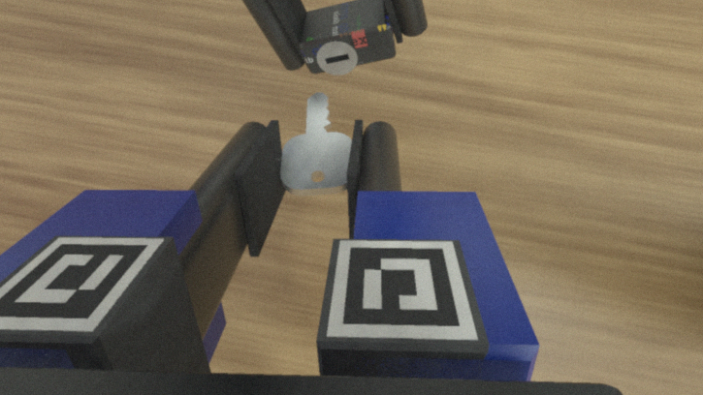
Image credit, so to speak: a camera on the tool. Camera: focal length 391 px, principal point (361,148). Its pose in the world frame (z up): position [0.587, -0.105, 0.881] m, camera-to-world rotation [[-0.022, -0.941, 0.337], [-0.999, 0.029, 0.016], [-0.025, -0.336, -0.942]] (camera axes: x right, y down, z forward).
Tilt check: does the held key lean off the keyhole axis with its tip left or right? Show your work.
Tip at (319,94)
30 mm back along its center line: (318,161)
If it were straight, that would be at (313,162)
The difference has a component of 5.3 px right
At about 3.49 px/mm, that's 5.3 / 3.49 = 1.5 mm
Its tail end leans asin(1.5 / 30) = 3° that way, so its tip points left
So: left
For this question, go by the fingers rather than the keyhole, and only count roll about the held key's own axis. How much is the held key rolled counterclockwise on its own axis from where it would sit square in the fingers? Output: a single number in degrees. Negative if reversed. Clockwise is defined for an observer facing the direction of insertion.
0
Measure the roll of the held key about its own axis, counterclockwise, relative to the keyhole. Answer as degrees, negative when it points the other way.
-12
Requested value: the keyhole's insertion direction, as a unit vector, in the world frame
[0.93, 0.00, -0.37]
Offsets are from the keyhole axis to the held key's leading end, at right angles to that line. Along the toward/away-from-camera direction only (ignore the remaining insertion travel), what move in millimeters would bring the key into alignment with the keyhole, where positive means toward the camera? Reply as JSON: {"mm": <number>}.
{"mm": 9.3}
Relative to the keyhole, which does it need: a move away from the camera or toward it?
toward
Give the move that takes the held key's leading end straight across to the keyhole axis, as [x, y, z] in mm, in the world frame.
[3.1, -6.4, 7.8]
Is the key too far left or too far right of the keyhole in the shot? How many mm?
Left, 5.1 mm
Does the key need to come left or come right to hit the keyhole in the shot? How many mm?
Right, 5.1 mm
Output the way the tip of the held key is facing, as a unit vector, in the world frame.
[0.92, 0.05, -0.38]
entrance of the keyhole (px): (337,58)
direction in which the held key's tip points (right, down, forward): [-0.06, -0.74, 0.67]
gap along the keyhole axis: 8.4 mm
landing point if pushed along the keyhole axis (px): (320,79)
